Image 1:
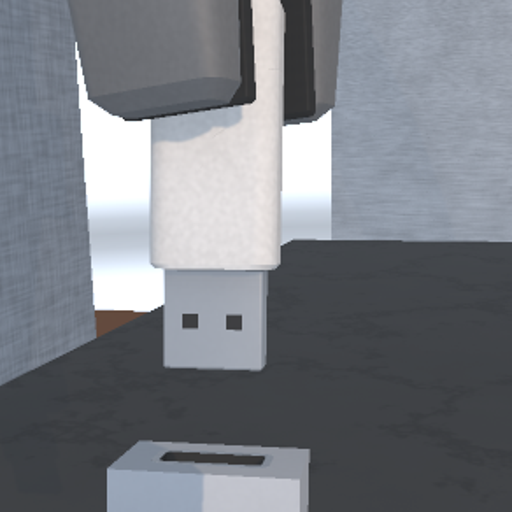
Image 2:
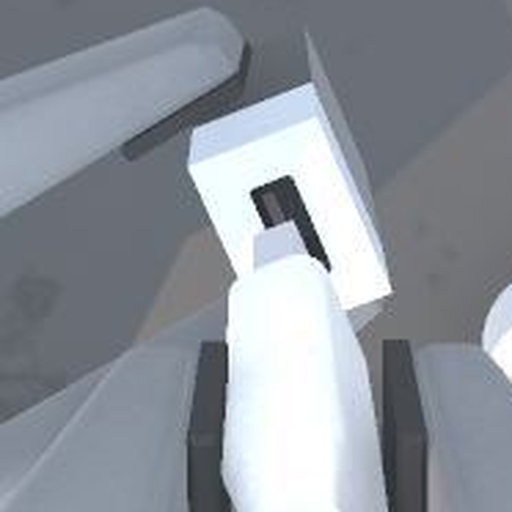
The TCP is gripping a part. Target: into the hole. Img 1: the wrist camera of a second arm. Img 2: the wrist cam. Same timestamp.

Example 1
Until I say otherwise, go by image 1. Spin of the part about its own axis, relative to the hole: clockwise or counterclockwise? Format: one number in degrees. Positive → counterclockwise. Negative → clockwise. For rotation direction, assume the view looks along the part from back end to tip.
0

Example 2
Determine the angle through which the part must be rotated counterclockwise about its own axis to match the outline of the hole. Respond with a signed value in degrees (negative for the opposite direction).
0

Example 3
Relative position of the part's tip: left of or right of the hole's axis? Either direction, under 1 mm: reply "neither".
neither

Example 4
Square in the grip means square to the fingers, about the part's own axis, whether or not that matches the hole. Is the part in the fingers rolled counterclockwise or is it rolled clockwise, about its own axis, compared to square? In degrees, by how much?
Counterclockwise, 22°

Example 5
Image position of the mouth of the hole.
(212, 458)

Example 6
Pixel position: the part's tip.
(215, 366)

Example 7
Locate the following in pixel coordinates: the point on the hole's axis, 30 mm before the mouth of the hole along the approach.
(214, 213)

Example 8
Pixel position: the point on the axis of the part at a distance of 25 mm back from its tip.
(216, 158)

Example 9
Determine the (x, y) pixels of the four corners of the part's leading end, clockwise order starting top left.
(163, 367), (171, 362), (266, 365), (261, 371)

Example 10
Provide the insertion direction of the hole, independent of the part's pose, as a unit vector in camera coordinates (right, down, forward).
[-0.01, 0.99, 0.12]

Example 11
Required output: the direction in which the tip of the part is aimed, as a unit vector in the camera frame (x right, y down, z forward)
[-0.01, 0.99, 0.12]

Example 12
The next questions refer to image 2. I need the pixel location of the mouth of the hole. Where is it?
(291, 230)

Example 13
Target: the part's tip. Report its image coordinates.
(294, 276)

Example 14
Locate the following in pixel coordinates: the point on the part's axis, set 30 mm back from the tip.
(304, 430)

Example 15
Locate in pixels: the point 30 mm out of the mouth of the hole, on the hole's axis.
(299, 361)

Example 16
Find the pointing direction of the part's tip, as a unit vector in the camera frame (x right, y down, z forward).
[-0.02, -0.25, 0.97]

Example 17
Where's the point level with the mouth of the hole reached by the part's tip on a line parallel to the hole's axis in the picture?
(292, 232)

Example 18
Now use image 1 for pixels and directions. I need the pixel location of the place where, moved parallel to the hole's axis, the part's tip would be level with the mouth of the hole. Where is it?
(214, 458)

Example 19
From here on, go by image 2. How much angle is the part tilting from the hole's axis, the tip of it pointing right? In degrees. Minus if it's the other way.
0
